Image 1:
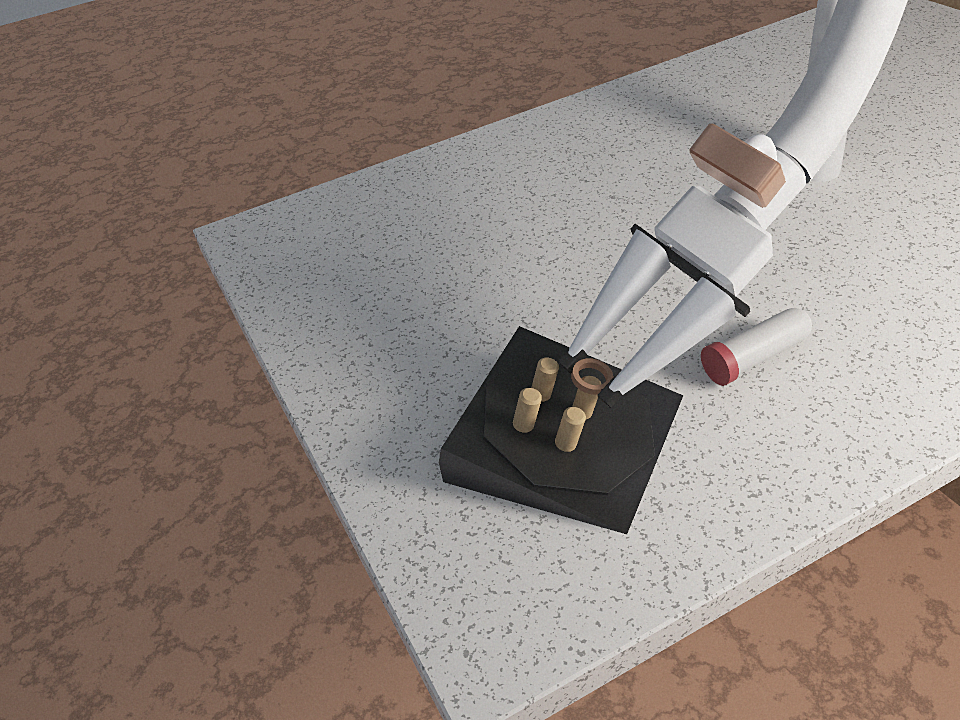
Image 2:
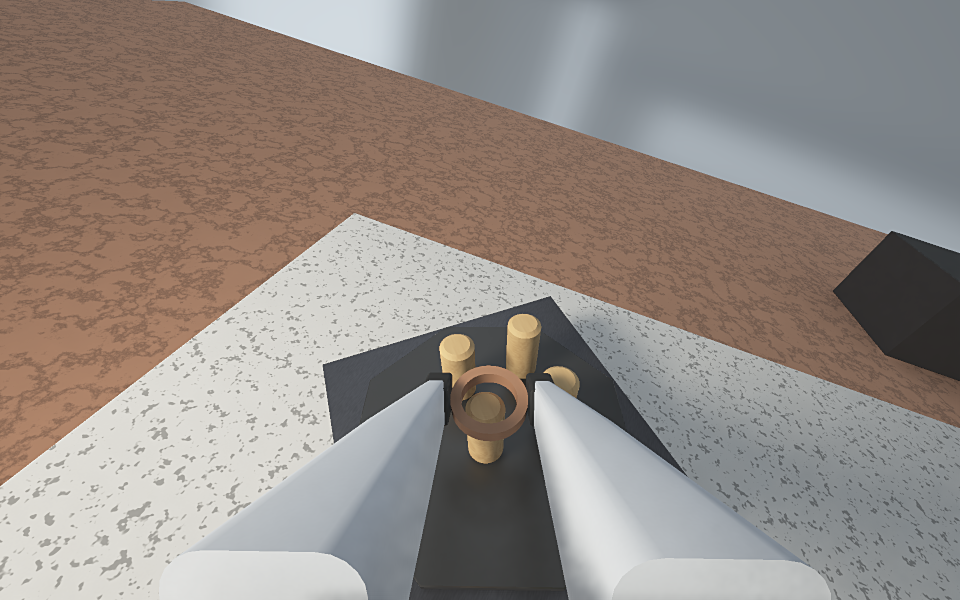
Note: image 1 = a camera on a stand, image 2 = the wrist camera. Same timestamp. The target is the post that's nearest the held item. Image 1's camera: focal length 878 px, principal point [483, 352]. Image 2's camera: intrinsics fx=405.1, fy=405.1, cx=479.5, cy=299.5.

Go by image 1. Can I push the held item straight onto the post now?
Yes. It's lined up and straight, so slide it straight on.
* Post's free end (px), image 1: [591, 382]
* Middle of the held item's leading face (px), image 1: [591, 379]
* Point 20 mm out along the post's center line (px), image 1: [597, 363]
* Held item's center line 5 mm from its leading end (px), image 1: [592, 374]
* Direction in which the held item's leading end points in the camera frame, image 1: [-0.13, 0.67, 0.73]
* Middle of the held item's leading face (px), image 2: [489, 405]
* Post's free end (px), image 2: [485, 406]
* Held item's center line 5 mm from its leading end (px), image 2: [489, 398]
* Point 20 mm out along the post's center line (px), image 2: [485, 376]
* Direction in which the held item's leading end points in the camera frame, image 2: [0.02, 0.71, 0.70]
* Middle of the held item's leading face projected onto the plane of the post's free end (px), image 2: [489, 407]
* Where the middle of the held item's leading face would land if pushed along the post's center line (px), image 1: [590, 380]
